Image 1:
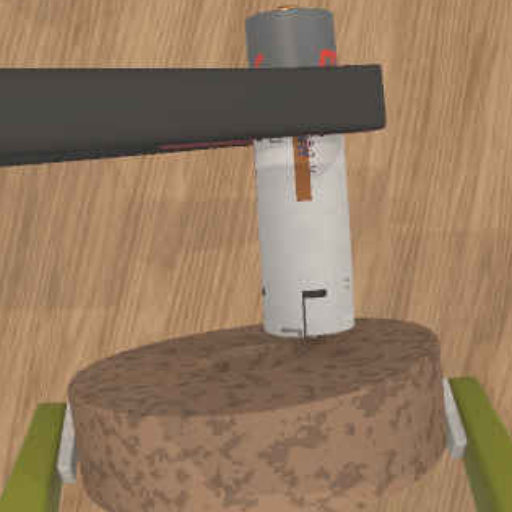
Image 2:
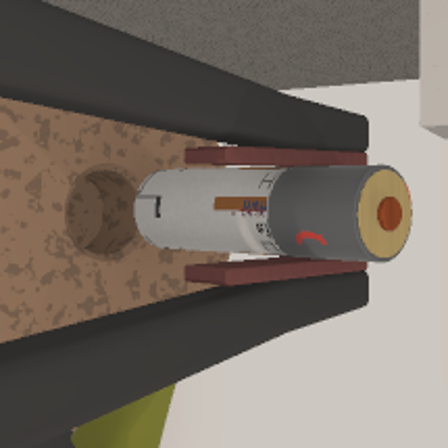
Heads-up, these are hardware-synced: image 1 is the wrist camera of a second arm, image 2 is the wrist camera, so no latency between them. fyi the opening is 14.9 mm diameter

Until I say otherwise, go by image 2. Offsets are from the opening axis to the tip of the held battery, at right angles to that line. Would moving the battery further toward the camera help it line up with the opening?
Yes
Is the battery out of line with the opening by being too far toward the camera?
No
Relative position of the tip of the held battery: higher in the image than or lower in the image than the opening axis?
Higher
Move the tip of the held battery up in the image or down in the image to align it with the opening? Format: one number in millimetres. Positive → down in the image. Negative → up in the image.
0.6
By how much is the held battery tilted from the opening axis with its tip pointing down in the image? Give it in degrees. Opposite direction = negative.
-1
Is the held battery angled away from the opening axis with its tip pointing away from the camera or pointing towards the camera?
Towards
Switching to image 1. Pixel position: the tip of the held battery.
(309, 328)
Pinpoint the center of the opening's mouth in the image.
(251, 357)
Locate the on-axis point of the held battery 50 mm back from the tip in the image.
(288, 16)
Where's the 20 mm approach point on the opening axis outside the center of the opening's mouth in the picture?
(235, 232)
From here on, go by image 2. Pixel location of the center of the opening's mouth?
(108, 212)
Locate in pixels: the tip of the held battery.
(164, 208)
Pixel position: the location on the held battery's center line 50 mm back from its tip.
(386, 213)
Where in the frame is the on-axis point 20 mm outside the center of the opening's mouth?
(177, 212)
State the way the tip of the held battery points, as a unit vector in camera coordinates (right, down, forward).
[-0.77, 0.00, 0.64]
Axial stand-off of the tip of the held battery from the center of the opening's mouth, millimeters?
2.9 mm
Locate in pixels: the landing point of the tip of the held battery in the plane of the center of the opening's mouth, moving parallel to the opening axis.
(155, 208)
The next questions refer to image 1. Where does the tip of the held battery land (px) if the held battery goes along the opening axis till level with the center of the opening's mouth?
(311, 346)
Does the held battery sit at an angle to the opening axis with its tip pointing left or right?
Left
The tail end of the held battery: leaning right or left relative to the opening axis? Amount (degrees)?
Right, 4°
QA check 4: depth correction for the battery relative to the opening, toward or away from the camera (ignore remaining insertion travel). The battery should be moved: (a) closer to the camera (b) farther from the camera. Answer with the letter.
a
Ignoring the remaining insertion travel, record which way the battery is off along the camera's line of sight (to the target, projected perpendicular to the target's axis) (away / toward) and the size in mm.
Away, 2.0 mm
